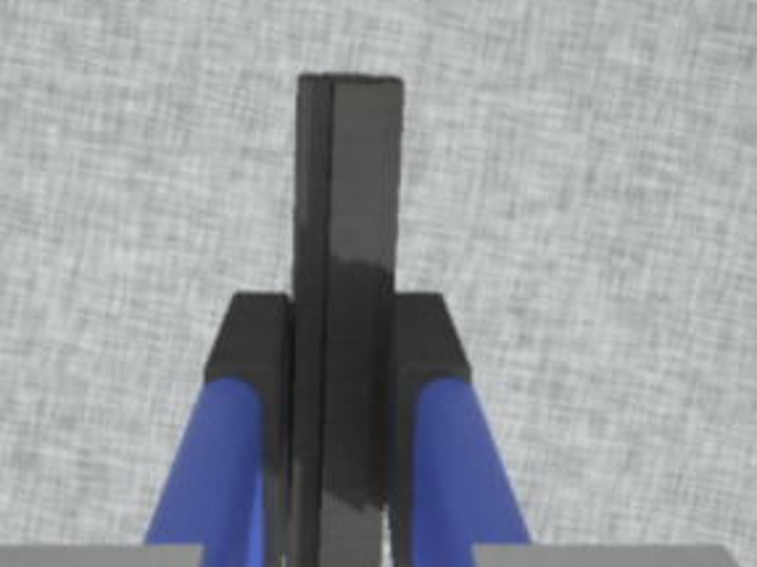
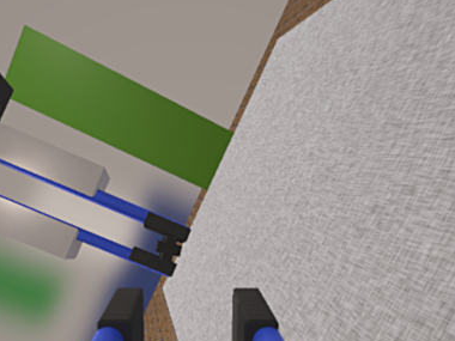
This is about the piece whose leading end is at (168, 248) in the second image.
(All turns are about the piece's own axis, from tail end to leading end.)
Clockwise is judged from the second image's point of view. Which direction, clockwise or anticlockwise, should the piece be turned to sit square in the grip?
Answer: Clockwise
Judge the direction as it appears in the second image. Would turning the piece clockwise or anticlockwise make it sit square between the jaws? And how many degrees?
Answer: Clockwise, 9 deg
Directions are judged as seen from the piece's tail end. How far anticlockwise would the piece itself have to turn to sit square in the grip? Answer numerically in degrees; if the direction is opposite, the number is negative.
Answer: 9
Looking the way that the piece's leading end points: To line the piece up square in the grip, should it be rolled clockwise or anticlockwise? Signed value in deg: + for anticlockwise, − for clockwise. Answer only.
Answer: 9
